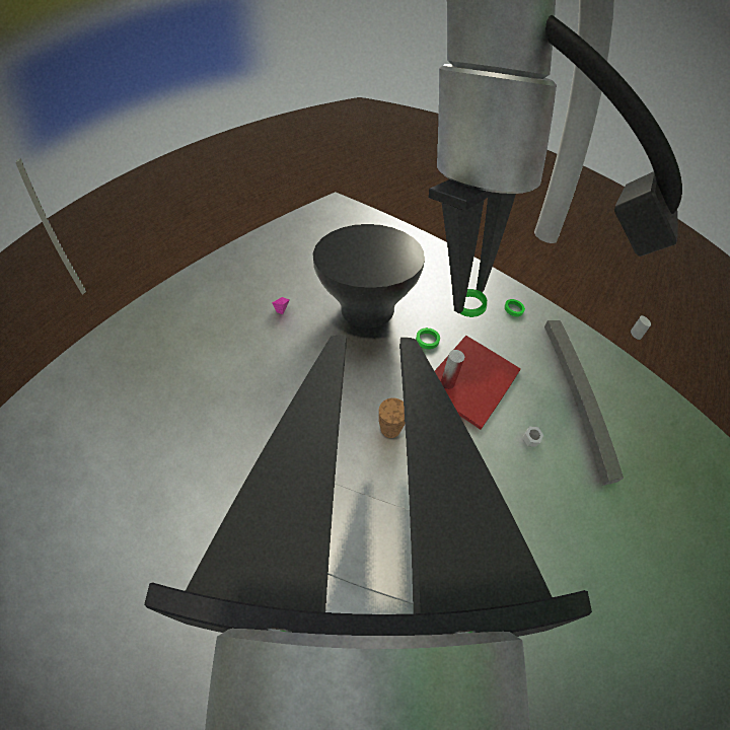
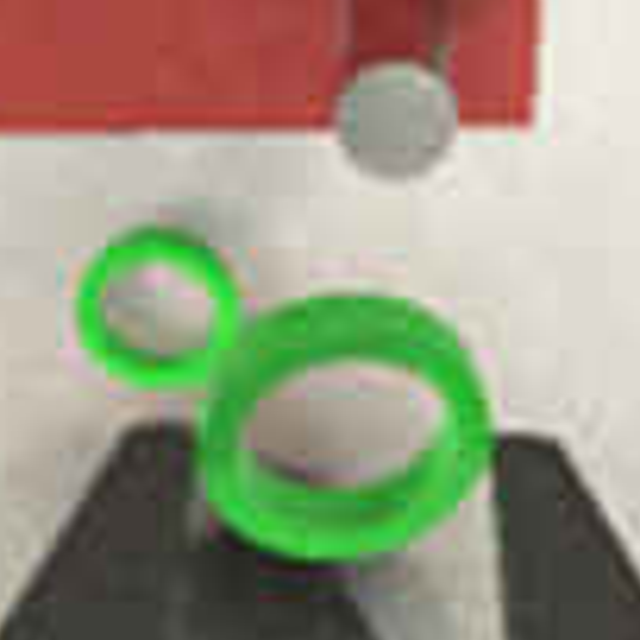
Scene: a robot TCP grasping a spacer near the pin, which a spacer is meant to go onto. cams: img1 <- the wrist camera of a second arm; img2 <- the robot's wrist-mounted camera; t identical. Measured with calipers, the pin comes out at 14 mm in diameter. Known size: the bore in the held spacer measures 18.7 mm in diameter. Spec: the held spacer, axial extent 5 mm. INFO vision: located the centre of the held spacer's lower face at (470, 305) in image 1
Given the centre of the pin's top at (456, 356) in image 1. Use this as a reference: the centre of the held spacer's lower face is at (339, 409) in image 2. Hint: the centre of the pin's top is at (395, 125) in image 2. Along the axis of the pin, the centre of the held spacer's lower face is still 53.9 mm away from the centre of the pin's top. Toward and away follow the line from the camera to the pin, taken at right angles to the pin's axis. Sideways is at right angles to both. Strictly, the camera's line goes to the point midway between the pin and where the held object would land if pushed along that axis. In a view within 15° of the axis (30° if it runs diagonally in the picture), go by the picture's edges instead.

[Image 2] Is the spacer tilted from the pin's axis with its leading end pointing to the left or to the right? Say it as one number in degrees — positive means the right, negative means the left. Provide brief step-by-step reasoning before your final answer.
Leading end at (339, 409)
10 mm back along its center line: (353, 486)
If it were straight, that would be at (336, 475)
The difference has a component of 16.5 px to the right
At about 12.08 px/mm, that's 16.5 / 12.08 = 1.4 mm
Its rear end leans asin(1.4 / 10) = 8° that way, so its leading end points to the left
Answer: -8
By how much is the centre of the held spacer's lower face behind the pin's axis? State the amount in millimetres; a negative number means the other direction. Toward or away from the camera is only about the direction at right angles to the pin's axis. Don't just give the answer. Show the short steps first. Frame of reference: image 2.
Image 2: leading end at (339, 409), pin at (395, 125)
Image 1: leading end at (470, 305), pin at (456, 356)
Let g be the gap along the axis, d the offset away from image 2's camera, and s the offset to the right in image 2
s ≈ -5.1 mm
In image 2 it looks 23.7 mm out along the axis: 0.38 g + 0.92 d + 0.03 s = 23.7
In image 1 it looks 40.0 mm out along the axis: 0.66 g + 0.24 d - 0.71 s = 40.0
Solving: g = 53.8 mm, d = 3.7 mm
Answer: 3.7
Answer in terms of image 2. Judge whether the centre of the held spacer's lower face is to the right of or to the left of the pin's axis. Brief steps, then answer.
Leading end at (339, 409), pin at (395, 125)
Gap along the axis ≈ 53.9 mm
Pushed straight on, it lands at (350, 153)
Its miss has a component of 44.5 px to the left
Scale that way ≈ 8.76 px/mm
Offset = 44.5 / 8.76 = 5.1 mm
Answer: Left
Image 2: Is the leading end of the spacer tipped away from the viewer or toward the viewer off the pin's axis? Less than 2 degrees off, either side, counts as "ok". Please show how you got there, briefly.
If it were straight, the spacer would be seen about 33° from end-on
It's seen about 40° from end-on
Its rear end leans 40 - 33 = 7° away from the viewer, so its leading end points toward the viewer
Answer: Toward
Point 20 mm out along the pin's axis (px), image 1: (461, 340)
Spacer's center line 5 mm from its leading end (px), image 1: (470, 300)
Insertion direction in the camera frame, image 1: [-0.01, 0.61, 0.79]
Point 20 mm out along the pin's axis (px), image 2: (396, 202)
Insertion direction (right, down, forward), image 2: [0.04, -0.61, 0.79]
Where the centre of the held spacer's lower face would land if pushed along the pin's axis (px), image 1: (456, 350)
